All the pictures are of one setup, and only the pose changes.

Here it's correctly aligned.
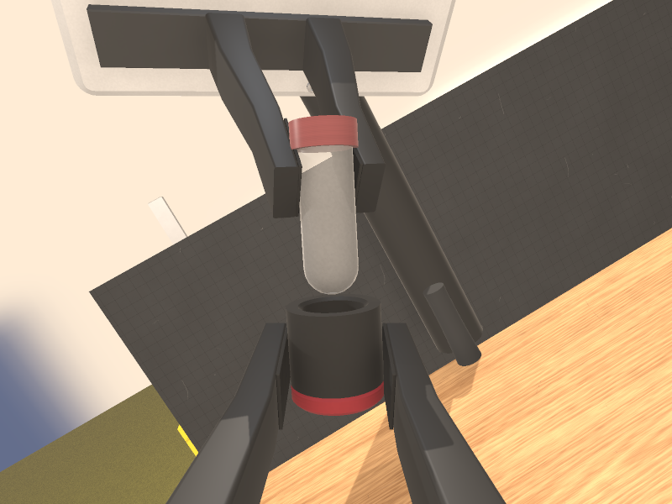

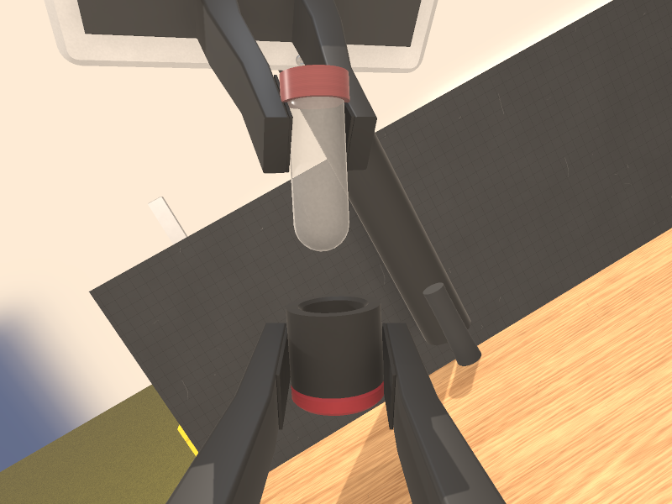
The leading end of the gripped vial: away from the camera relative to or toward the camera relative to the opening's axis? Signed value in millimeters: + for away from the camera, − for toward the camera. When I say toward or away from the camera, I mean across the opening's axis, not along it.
0

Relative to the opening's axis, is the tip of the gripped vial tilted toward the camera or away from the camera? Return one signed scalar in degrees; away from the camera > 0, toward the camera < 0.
0

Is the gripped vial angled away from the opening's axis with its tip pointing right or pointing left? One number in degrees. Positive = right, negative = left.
0

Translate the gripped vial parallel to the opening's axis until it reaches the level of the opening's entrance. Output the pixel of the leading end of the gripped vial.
(326, 304)

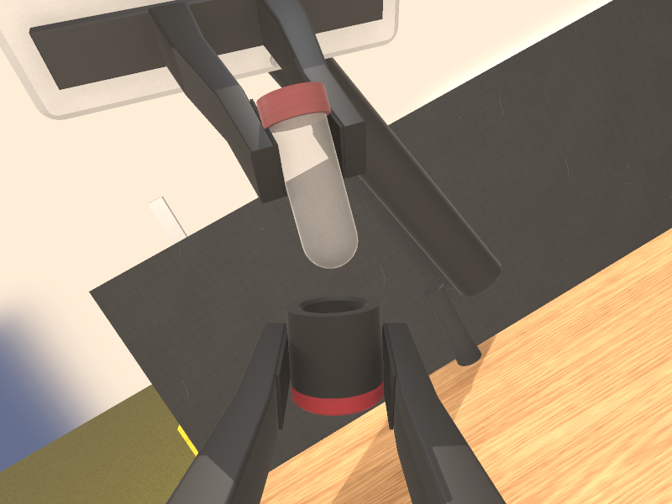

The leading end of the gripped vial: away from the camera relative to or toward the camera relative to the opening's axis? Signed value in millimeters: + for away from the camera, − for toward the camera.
-2

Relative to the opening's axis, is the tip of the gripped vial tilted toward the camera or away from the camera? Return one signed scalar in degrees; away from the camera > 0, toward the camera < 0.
0

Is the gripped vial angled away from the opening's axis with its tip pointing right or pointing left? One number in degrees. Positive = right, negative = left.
+12

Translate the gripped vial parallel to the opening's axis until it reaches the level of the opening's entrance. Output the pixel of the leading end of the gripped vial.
(339, 305)

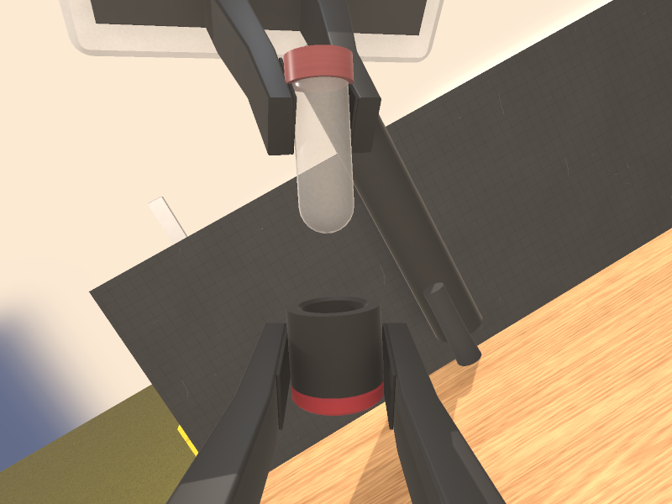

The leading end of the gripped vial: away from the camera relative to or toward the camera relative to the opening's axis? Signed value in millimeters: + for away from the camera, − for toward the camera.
+1

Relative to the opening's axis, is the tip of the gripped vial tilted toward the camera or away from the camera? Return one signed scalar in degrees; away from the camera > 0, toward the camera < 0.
0

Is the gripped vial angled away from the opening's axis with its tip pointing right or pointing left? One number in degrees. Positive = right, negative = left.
0

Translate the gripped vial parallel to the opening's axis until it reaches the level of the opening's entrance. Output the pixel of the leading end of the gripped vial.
(332, 303)

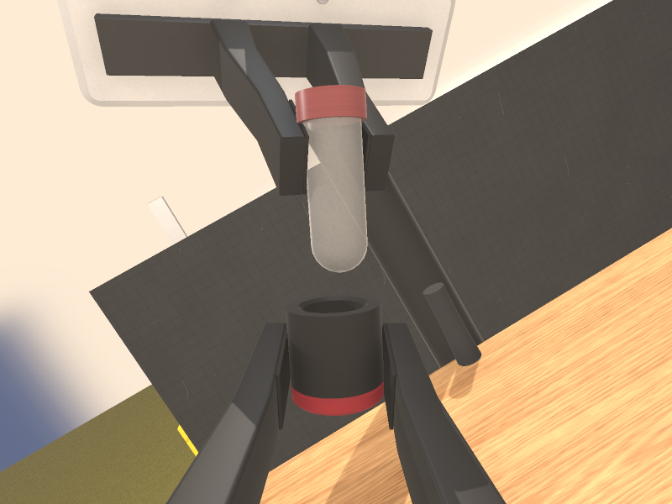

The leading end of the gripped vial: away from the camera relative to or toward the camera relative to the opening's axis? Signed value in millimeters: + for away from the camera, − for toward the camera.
-2

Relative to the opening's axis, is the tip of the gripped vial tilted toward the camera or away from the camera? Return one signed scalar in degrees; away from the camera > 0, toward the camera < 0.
+1

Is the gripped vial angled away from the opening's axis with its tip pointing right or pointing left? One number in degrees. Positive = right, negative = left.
0

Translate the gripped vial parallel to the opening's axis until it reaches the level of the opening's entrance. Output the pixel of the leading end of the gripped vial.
(342, 305)

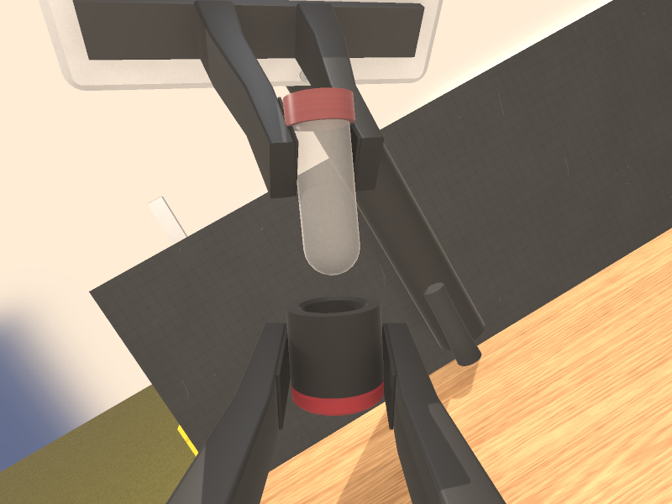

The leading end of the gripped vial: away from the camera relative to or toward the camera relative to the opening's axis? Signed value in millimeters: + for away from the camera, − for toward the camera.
-3

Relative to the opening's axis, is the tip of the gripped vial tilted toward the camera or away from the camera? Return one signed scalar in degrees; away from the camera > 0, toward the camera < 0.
-1

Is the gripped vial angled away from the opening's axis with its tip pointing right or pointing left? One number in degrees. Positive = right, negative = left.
+2

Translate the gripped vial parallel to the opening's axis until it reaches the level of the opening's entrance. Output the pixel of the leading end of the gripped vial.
(336, 306)

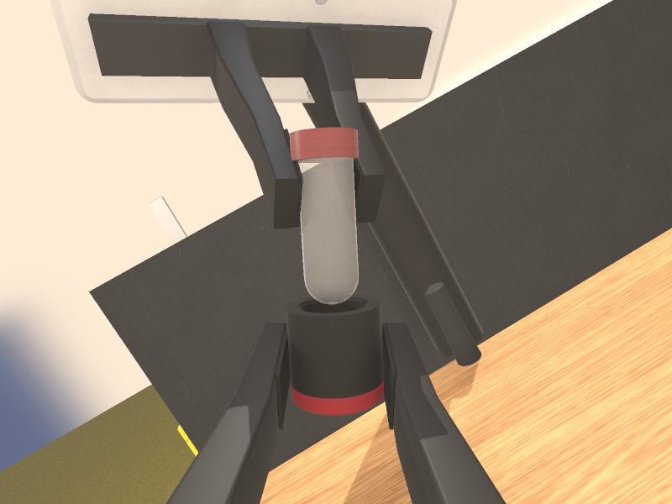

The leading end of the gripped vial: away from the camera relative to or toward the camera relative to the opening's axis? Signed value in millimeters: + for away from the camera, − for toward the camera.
0

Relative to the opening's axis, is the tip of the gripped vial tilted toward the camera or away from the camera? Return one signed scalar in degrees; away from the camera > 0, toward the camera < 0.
0

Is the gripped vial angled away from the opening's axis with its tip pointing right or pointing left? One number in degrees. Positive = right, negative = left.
0

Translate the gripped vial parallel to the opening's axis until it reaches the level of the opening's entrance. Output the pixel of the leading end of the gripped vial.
(332, 303)
